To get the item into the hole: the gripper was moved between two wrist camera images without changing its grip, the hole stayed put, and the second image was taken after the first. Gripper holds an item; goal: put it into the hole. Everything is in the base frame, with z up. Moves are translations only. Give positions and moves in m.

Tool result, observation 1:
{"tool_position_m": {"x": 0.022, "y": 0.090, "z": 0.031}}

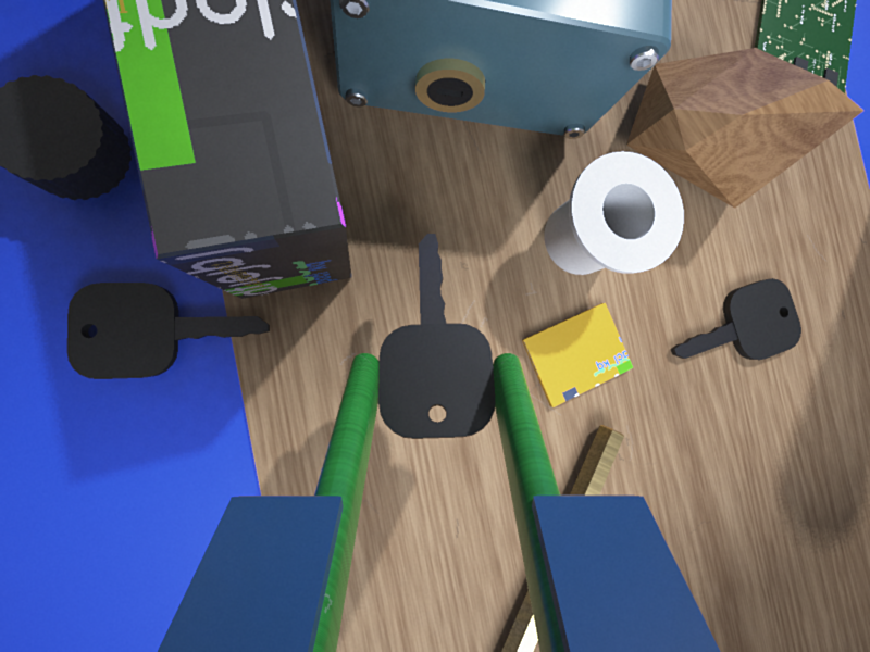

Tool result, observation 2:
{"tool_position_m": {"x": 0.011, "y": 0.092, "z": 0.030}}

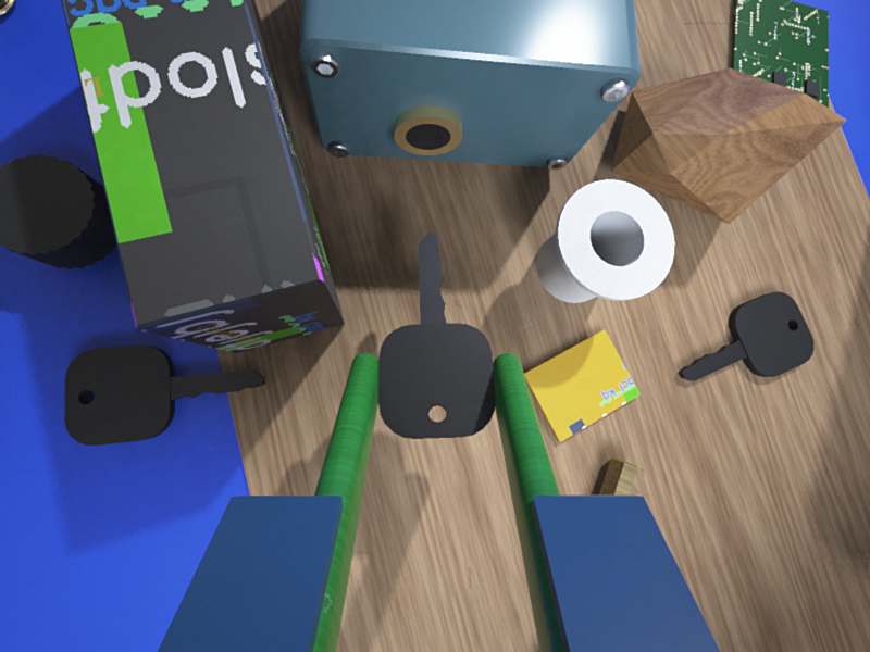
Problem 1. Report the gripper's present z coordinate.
0.030 m
